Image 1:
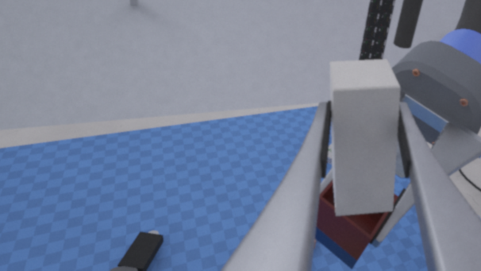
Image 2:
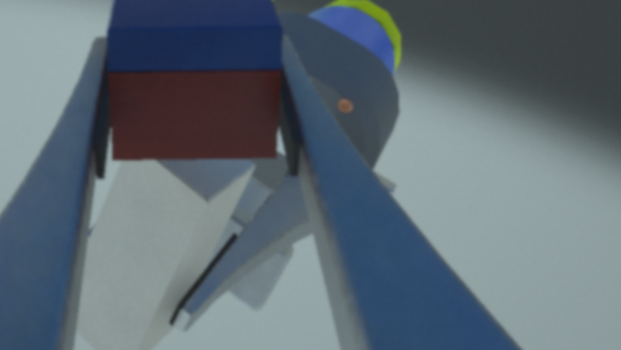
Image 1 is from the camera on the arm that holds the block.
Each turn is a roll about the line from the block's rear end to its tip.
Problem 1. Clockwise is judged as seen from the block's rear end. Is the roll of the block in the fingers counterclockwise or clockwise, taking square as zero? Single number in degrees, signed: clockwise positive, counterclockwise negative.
-6.1
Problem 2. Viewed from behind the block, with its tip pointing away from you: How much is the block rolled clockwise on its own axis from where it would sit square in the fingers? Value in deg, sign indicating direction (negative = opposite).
-6.1
